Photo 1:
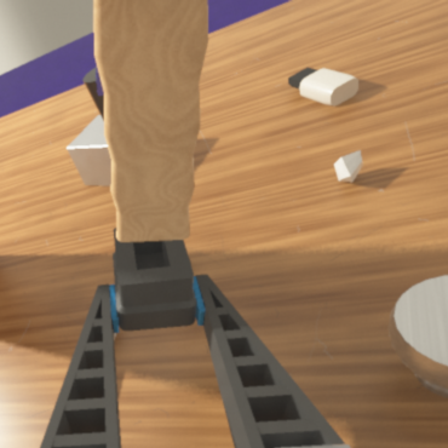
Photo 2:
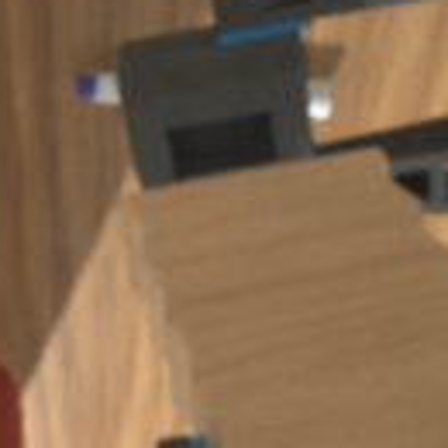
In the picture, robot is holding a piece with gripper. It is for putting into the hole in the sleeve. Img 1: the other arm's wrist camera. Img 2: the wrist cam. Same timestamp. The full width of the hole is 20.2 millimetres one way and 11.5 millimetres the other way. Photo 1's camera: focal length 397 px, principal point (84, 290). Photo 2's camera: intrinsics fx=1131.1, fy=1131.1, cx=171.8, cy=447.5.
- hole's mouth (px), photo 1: (150, 250)
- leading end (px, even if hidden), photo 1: (151, 208)
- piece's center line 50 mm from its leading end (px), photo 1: (149, 44)
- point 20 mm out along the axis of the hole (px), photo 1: (148, 202)
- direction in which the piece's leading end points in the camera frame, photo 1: [0.15, 0.58, 0.80]
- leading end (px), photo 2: (239, 193)
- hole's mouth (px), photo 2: (222, 147)
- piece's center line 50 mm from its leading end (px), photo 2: (331, 365)
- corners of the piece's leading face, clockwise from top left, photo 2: (188, 177), (289, 159), (288, 208), (191, 227)
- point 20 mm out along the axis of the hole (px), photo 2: (231, 204)
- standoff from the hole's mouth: 18 mm
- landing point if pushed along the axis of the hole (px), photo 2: (230, 141)
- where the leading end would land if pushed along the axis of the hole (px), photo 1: (153, 252)
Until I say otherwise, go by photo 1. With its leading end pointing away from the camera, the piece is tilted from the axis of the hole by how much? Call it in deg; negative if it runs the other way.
10
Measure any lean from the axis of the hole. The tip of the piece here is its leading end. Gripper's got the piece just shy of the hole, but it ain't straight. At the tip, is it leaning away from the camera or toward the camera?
Away
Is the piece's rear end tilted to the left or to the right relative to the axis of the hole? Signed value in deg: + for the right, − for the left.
1
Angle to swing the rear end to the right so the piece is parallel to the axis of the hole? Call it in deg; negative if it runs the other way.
-1
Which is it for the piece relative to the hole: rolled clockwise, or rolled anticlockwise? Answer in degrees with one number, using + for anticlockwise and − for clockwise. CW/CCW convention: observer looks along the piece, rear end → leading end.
-6
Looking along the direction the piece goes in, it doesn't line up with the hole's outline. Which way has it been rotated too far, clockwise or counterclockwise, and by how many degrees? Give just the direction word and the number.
clockwise 6
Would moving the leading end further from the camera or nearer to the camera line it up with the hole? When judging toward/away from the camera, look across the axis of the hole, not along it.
further
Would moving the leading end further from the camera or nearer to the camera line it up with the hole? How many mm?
further, 2 mm
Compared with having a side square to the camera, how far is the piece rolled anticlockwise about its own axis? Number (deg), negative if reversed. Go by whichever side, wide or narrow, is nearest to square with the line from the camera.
0
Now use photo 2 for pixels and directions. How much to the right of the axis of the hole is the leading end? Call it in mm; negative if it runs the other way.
2
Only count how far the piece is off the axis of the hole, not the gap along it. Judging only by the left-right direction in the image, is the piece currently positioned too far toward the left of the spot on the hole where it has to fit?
No
